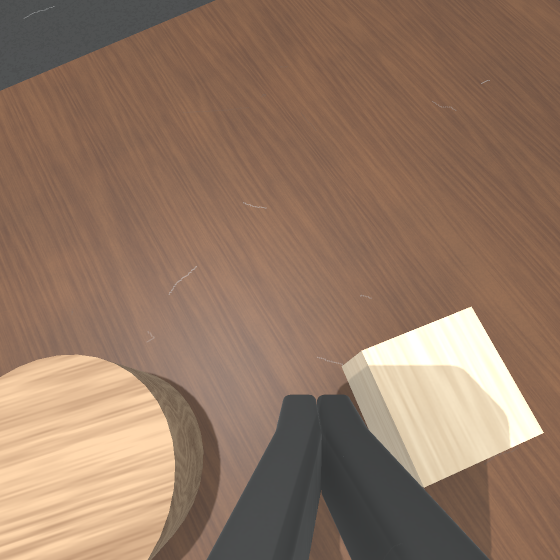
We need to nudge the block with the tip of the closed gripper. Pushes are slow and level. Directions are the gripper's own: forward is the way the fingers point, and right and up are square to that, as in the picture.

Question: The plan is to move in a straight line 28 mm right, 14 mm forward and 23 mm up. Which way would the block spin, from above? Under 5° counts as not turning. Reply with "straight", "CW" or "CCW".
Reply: CW

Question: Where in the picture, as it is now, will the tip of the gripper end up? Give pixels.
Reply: [405, 335]

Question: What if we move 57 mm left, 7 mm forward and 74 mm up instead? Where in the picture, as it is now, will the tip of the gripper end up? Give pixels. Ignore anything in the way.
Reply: [103, 164]

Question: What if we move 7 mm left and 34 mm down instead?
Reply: [292, 529]
